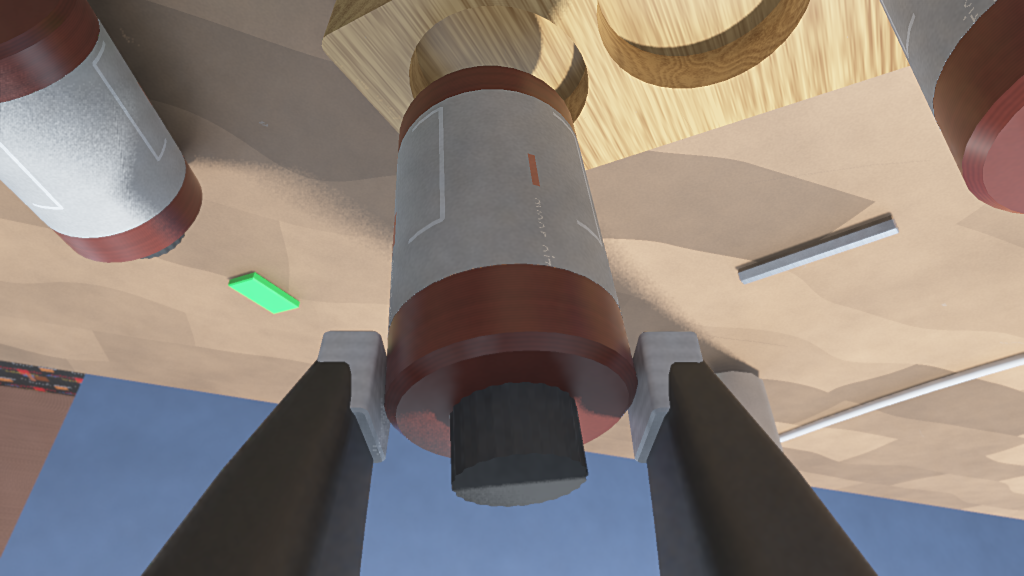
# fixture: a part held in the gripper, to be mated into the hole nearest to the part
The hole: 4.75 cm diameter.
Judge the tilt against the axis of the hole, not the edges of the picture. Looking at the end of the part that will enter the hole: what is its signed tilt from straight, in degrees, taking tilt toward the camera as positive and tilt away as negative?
-8°
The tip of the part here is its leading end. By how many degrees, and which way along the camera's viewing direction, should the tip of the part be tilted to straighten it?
8° toward the camera
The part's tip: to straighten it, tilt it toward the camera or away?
Toward, by 8°.
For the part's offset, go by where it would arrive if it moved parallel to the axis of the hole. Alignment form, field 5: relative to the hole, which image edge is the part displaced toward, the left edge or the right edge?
Left edge
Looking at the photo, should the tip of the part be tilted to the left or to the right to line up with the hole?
To the right.
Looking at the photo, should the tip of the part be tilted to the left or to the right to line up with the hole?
To the right.
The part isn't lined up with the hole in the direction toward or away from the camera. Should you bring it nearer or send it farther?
Nearer
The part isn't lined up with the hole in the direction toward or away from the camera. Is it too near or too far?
Too far
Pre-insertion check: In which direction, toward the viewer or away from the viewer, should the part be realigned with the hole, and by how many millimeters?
Toward the viewer, 2.9 mm
